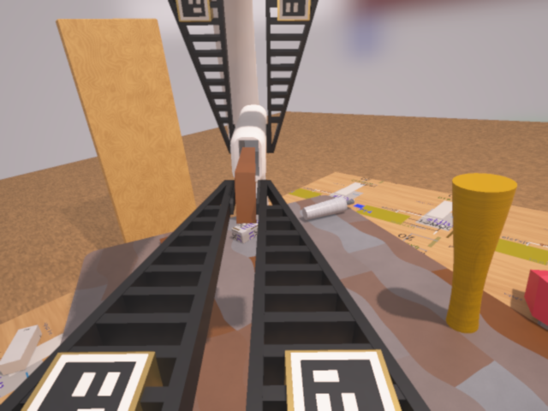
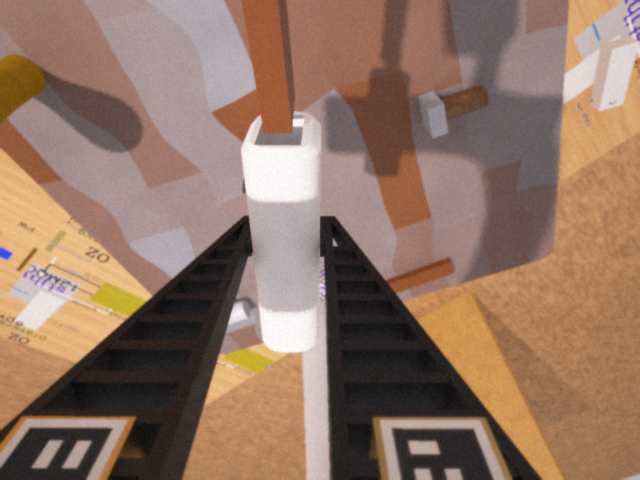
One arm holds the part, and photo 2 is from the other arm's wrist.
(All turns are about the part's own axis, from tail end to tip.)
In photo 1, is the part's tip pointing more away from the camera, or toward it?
away

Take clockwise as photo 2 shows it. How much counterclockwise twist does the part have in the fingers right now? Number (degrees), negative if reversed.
0
